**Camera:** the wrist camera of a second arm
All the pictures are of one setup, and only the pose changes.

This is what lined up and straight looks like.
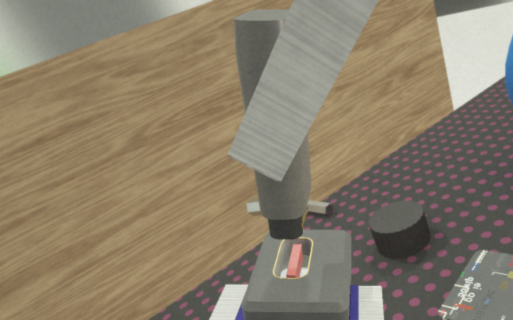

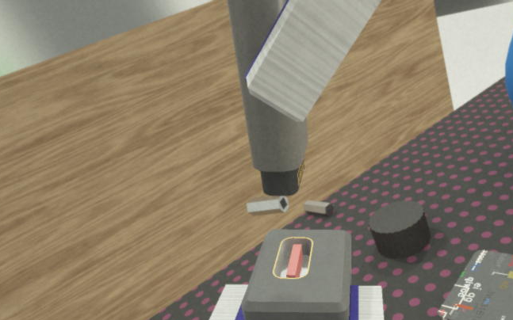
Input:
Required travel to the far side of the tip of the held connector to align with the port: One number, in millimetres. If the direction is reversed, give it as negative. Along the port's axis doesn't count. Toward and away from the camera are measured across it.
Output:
0.1
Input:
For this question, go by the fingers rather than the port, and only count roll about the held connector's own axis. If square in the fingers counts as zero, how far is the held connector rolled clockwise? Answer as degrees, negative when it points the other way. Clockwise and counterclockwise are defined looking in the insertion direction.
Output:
15.7
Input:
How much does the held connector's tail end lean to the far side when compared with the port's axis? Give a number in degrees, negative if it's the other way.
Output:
-0.1
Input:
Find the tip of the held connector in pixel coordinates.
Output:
(285, 179)

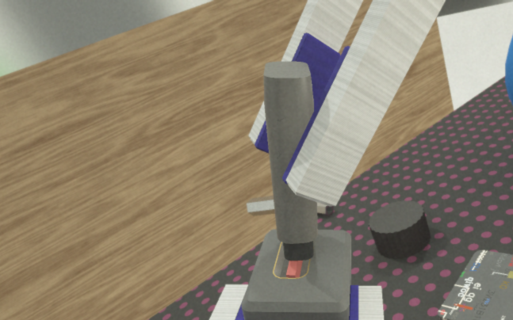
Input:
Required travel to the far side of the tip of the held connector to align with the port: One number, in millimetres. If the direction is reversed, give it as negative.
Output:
-5.4
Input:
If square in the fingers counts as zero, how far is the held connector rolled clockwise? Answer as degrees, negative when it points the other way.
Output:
18.2
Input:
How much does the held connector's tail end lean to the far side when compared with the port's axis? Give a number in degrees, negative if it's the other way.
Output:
1.4
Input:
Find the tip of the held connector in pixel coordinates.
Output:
(298, 243)

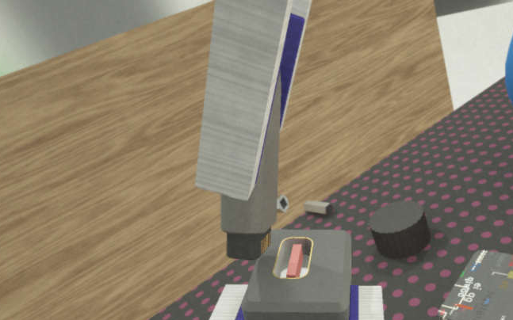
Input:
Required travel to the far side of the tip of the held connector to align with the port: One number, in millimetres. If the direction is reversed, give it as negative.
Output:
2.1
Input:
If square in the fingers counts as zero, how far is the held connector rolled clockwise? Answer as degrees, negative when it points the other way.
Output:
0.9
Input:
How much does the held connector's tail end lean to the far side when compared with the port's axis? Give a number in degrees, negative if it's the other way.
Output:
19.8
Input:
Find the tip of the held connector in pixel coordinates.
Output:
(249, 249)
